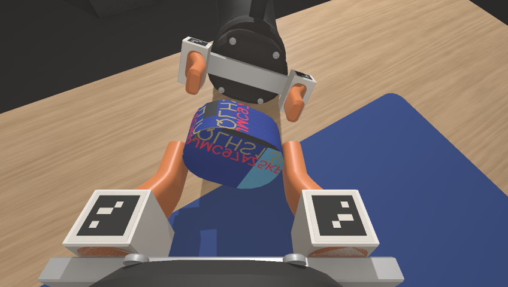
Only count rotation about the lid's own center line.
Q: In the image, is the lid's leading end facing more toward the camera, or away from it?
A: Away

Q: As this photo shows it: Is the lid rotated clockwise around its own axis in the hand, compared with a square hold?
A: Yes
